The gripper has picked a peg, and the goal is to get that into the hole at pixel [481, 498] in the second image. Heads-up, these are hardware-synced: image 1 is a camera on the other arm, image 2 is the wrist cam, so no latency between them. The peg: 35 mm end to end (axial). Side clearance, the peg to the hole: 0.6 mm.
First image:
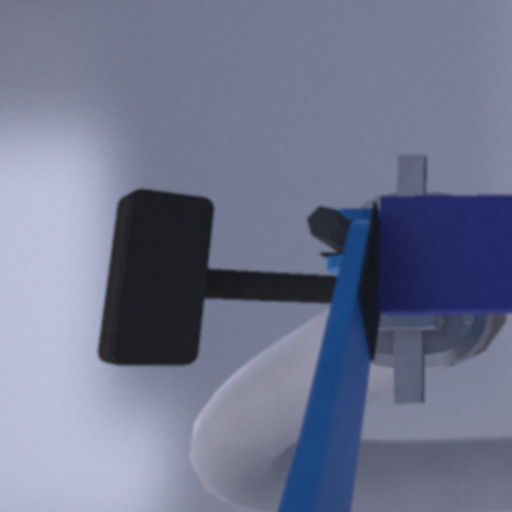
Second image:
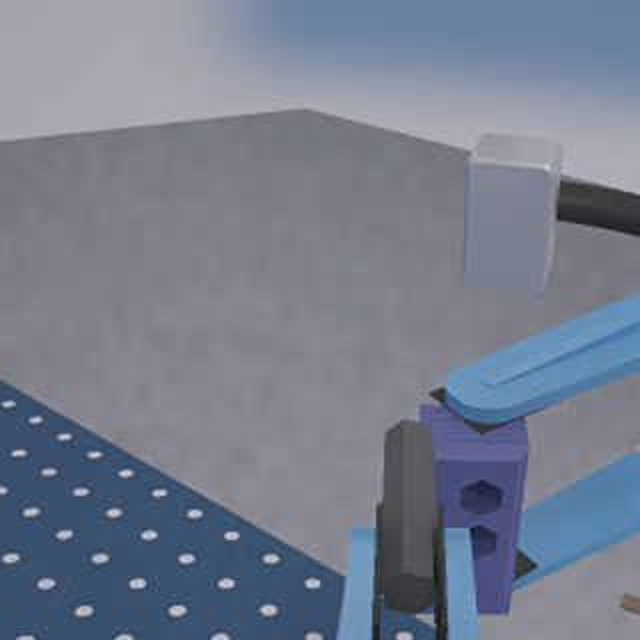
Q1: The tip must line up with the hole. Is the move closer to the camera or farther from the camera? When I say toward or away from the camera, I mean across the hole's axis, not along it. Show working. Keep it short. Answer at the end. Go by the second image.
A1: Tip at [409, 439], hole at [481, 498]
Gap along the axis ≈ 23.4 mm
Pushed straight in, it lands at [409, 362]
Its miss has a component of 138.7 px closer to the camera
Scale that way ≈ 4.3 px/mm
Offset = 138.7 / 4.3 = 32.3 mm
Final answer: farther
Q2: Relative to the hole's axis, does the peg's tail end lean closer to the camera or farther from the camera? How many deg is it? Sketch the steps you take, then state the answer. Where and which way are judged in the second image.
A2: If it were straight, the peg would be seen about 36° from end-on
It's seen about 36° from end-on
Its tail end leans 36 - 36 = 0°
Final answer: 0°
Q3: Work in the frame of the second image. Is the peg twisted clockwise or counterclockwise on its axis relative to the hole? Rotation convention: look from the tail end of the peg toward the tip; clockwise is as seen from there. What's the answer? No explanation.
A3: counterclockwise
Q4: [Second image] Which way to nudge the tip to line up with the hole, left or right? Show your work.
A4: Tip at [409, 439], hole at [481, 498]
Gap along the axis ≈ 23.4 mm
Pushed straight in, it lands at [409, 362]
Its miss has a component of 64.2 px left
Scale that way ≈ 5.28 px/mm
Offset = 64.2 / 5.28 = 12.2 mm
Final answer: right
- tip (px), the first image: [323, 222]
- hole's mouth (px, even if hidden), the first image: [448, 271]
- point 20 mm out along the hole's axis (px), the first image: [454, 281]
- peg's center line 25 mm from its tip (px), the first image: [345, 238]
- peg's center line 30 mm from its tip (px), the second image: [409, 568]
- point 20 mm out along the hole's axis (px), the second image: [487, 567]
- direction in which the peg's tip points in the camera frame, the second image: [-0.03, -0.62, 0.79]
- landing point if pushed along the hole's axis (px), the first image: [297, 201]
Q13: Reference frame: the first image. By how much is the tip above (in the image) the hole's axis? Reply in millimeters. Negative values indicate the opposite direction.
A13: 14.3
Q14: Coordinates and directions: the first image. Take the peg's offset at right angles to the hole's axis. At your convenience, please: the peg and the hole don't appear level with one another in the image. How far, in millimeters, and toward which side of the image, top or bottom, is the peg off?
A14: Toward the top, 14.3 mm
